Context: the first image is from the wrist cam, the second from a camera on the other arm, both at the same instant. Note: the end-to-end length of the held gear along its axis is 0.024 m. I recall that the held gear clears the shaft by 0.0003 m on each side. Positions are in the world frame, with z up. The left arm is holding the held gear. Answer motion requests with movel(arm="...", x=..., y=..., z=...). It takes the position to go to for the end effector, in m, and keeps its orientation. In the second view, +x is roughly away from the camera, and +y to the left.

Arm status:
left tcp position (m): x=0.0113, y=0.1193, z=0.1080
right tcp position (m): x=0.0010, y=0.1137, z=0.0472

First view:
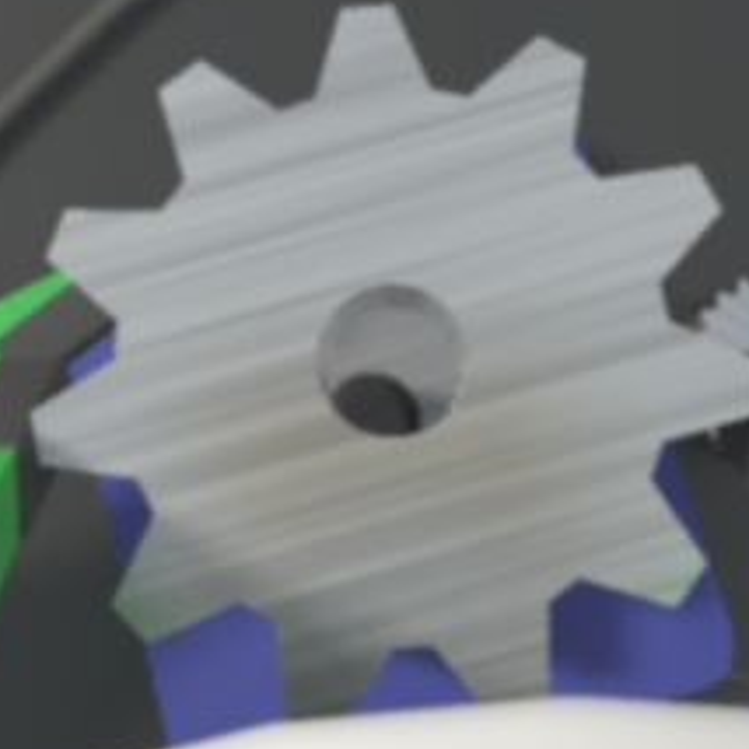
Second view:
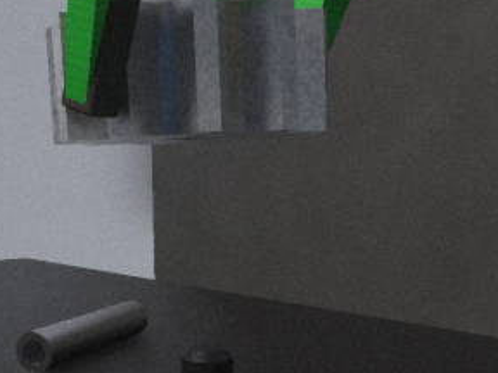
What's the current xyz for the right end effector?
x=0.0010, y=0.1137, z=0.0472

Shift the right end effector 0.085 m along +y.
movel(arm="right", x=0.0010, y=0.1987, z=0.0472)
